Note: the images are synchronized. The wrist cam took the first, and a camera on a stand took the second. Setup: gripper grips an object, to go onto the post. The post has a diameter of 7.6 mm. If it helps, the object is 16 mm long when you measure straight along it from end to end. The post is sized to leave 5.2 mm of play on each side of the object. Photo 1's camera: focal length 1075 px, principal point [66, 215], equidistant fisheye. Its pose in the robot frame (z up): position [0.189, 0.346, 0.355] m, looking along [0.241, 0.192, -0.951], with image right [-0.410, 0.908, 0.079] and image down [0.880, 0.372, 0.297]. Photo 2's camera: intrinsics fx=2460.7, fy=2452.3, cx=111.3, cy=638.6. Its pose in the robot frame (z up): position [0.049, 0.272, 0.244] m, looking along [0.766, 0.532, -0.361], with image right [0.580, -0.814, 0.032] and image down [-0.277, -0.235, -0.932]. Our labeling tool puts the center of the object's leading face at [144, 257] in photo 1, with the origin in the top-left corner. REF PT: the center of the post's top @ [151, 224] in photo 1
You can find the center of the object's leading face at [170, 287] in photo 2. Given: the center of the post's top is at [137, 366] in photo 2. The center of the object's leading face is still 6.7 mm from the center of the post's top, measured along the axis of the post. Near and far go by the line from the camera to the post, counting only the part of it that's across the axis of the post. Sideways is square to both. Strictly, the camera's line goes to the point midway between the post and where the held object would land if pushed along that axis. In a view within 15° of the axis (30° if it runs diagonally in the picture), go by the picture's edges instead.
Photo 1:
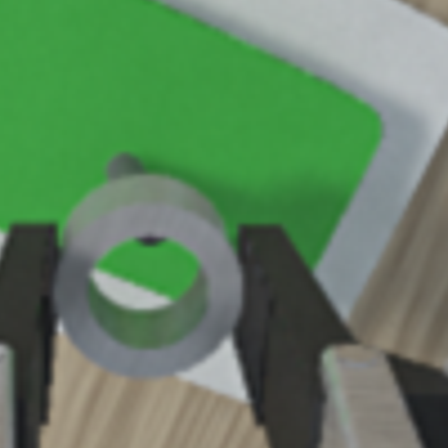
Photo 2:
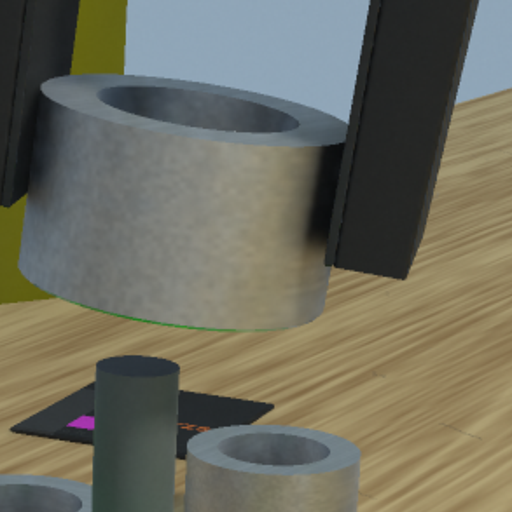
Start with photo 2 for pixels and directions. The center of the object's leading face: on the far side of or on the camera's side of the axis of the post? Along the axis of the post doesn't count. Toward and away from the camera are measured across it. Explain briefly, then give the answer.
Photo 2: leading end at [170, 287], post at [137, 366]
Photo 1: leading end at [144, 257], post at [151, 224]
Let g be the gap along the axis, d the offset away from photo 2's camera, and s the offset to the right in photo 2
s ≈ 2.7 mm
In photo 2 it looks 7.2 mm out along the axis: 0.97 g + 0.26 d = 7.2
In photo 1 it looks 4.2 mm out along the axis: 0.34 g + 0.9 d - 0.28 s = 4.2
Solving: g = 6.6 mm, d = 3.0 mm
Final answer: Far side
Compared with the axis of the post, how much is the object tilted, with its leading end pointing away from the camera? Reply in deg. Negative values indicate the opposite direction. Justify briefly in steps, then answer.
If it were straight, the object would be seen about 77° from end-on
It's seen about 76° from end-on
Its rear end leans 77 - 76 = 1° towards the camera, so its leading end points away from the camera
Final answer: 1
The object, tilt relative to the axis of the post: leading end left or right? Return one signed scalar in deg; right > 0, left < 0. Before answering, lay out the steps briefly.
Leading end at [170, 287]
10 mm back along its center line: [187, 178]
If it were straight, that would be at [175, 176]
The difference has a component of 12.0 px right
At about 11.29 px/mm, that's 12.0 / 11.29 = 1.1 mm
Its rear end leans asin(1.1 / 10) = 6° that way, so its leading end points left
Final answer: -6
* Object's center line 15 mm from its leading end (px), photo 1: [148, 291]
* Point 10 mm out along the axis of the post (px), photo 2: [141, 256]
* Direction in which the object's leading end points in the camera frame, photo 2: [-0.14, 0.91, 0.38]
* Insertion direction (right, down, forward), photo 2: [-0.03, 0.93, 0.36]
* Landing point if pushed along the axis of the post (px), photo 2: [167, 358]
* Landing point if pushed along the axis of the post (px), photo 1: [138, 244]
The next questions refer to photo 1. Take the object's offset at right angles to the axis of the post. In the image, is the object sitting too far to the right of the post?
No
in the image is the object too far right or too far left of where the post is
too far left
